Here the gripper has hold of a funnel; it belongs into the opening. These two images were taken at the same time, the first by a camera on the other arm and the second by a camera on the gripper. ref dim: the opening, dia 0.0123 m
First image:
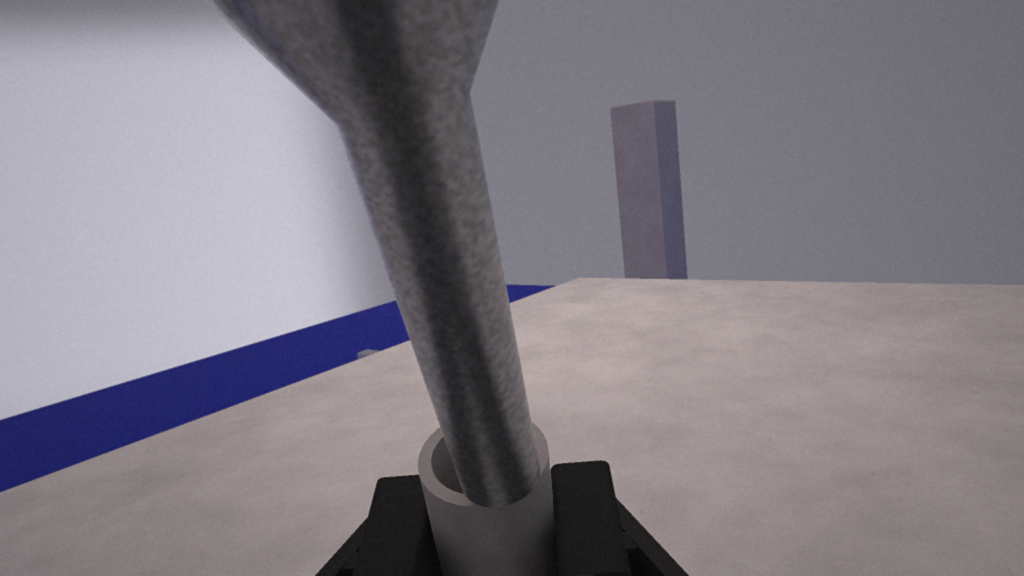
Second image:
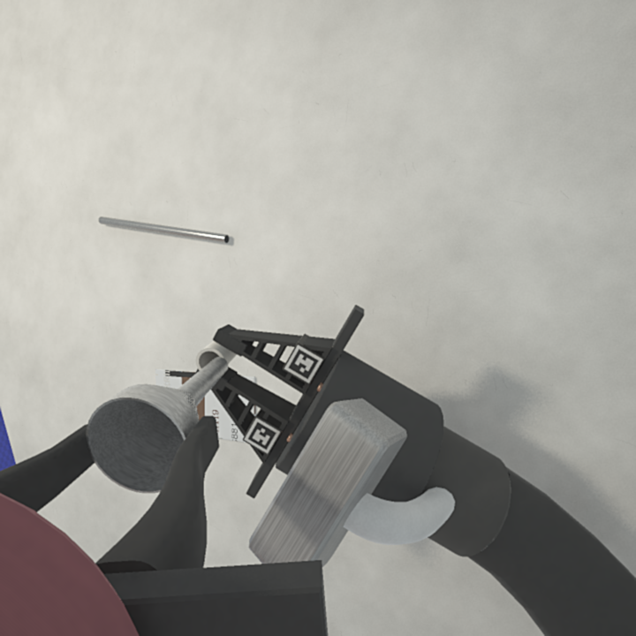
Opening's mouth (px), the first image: [483, 454]
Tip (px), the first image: [500, 475]
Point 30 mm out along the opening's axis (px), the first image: [445, 223]
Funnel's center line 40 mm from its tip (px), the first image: [404, 112]
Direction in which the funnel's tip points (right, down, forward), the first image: [0.18, 0.86, 0.47]
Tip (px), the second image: [220, 364]
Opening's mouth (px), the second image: [210, 362]
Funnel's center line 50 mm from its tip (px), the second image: [171, 413]
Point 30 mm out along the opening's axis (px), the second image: [186, 383]
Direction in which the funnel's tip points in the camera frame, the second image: [0.12, -0.25, 0.96]
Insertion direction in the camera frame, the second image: [0.06, -0.19, 0.98]
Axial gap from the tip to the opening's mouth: 2.2 mm
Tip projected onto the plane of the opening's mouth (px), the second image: [221, 363]
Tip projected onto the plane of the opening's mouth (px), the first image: [502, 489]
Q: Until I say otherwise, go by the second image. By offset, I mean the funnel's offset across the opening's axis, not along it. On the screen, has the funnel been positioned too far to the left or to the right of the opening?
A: It has been positioned too far to the right.
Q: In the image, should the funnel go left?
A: Yes
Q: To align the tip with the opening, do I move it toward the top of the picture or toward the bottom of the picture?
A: Up
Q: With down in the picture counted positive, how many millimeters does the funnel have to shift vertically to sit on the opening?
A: -0.7 mm
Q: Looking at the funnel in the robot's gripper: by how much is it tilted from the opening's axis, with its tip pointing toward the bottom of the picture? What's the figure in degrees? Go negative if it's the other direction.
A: -4
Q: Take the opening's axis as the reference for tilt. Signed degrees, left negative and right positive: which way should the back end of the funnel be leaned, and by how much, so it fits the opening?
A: +4°
